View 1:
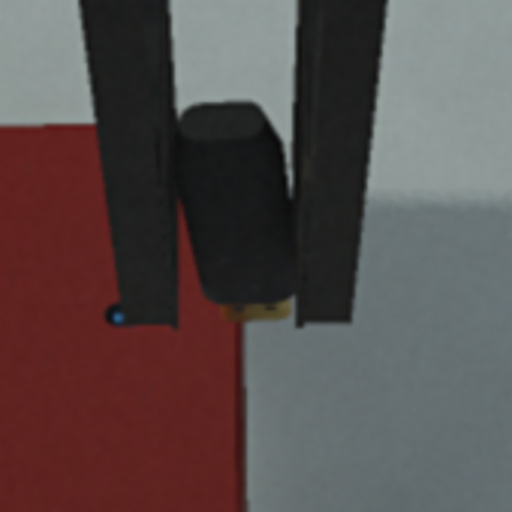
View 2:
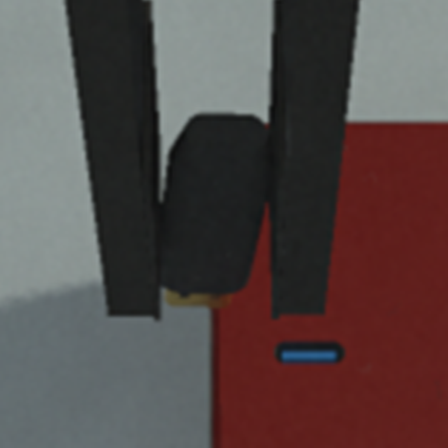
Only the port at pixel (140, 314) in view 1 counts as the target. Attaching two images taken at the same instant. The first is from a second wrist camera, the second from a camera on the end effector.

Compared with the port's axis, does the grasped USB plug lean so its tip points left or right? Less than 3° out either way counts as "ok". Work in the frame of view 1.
right
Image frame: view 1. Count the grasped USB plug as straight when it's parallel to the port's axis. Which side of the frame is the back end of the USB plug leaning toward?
Left
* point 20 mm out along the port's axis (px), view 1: (128, 232)
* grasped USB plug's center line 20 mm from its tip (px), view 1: (240, 224)
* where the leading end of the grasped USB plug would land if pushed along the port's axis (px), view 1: (257, 340)
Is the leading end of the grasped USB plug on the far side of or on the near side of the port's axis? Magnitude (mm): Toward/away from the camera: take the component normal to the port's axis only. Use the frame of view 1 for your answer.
5.1 mm to the near side
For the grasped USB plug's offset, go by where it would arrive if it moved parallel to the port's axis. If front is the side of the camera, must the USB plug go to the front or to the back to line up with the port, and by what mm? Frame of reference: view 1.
To the back, 5.1 mm.
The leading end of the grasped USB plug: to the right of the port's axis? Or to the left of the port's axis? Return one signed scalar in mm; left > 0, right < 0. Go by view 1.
-13.7
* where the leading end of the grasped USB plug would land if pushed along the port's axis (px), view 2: (197, 325)
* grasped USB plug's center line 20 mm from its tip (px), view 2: (210, 221)
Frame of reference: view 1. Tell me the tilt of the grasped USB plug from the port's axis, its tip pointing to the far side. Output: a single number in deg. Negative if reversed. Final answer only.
-2
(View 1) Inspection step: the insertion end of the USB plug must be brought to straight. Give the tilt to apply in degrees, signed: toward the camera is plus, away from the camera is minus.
-2°
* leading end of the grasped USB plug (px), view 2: (197, 298)
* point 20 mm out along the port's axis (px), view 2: (319, 279)
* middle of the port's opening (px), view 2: (309, 352)
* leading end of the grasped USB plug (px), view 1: (256, 312)
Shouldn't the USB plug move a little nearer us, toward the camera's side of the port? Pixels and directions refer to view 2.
Yes
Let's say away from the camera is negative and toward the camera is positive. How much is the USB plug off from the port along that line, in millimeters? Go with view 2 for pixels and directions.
-2.7 mm
